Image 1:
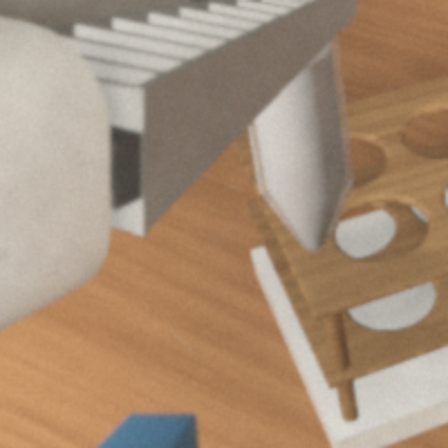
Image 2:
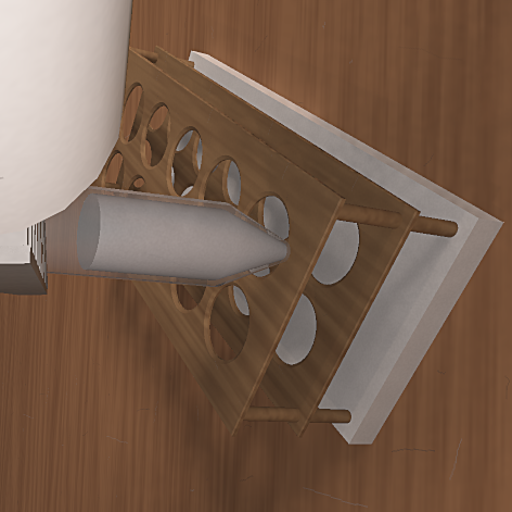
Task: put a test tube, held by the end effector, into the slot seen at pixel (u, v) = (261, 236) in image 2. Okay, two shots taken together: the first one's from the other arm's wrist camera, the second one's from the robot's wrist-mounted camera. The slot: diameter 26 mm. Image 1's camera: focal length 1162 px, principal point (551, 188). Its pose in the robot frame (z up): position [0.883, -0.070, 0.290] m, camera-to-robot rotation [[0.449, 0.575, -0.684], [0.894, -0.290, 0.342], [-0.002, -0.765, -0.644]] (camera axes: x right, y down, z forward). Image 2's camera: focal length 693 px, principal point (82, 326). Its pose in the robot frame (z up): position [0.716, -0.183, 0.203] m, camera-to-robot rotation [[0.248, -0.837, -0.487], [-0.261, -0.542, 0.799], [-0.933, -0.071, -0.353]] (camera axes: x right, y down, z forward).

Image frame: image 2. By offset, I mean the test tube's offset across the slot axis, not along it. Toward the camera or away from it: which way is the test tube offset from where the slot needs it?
Toward
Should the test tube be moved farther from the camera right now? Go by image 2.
Yes
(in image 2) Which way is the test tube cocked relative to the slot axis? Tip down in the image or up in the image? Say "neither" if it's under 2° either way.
neither
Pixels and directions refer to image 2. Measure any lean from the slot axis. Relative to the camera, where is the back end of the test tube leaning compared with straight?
Away from the camera
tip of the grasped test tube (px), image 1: (315, 245)
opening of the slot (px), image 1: (381, 226)
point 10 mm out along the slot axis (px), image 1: (378, 199)
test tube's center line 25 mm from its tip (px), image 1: (304, 169)
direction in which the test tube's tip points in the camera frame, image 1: [-0.01, 0.80, 0.60]
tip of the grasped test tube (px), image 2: (284, 251)
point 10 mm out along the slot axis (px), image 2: (234, 232)
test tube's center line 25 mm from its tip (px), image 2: (207, 243)
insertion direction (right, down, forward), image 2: [0.93, 0.07, 0.35]
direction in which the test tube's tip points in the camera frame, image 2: [0.95, 0.06, 0.30]
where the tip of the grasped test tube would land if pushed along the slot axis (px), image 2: (297, 253)
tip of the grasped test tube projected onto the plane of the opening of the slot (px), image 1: (317, 257)
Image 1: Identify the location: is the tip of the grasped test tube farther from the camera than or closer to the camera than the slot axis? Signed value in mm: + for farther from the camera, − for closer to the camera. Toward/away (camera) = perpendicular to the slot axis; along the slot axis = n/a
-8.5
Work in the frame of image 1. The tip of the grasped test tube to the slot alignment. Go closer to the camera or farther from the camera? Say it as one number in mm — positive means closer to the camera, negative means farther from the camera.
-8.5
